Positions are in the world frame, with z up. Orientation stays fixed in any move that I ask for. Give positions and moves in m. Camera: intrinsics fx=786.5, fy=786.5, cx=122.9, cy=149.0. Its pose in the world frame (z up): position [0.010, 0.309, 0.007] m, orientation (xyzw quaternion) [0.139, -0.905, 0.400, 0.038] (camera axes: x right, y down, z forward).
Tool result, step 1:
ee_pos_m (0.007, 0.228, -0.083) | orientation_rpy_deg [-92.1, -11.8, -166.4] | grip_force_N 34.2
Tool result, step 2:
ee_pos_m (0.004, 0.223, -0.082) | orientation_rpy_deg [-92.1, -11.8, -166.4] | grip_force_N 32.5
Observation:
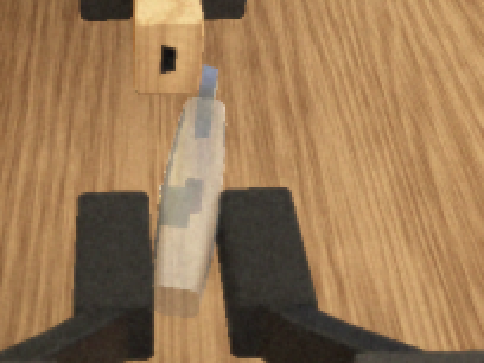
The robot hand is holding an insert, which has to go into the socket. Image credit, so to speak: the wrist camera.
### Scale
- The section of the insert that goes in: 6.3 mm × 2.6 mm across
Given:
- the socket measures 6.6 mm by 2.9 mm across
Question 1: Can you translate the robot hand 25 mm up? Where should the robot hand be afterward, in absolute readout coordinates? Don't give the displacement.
(0.004, 0.223, -0.057)
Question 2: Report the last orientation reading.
[-92.1, -11.8, -166.4]
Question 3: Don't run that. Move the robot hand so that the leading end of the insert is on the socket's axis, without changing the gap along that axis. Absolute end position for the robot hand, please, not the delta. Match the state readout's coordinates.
(0.011, 0.225, -0.083)
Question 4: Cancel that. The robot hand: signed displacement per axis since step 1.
(-0.003, -0.005, 0.001)
